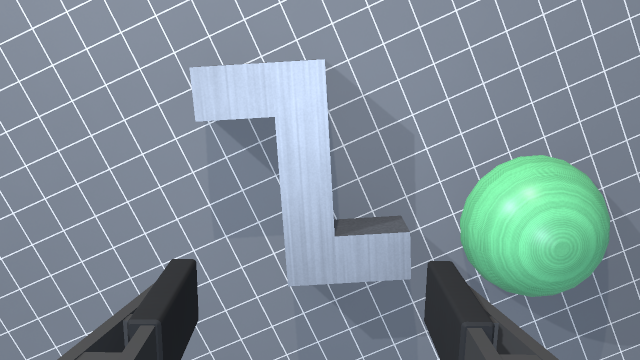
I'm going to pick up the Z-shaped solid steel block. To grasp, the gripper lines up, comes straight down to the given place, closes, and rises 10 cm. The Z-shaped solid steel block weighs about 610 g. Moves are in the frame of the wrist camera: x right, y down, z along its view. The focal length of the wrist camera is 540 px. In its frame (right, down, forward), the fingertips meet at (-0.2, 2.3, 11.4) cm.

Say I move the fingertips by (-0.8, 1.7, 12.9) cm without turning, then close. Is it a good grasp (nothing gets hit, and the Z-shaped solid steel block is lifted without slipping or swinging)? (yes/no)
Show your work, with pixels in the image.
Open fingertips: (244, 269) and (350, 270)
Their height above the table: 0.9 cm
Way in: a finger hits the Z-shaped solid steel block at (355, 269).
Answer: no
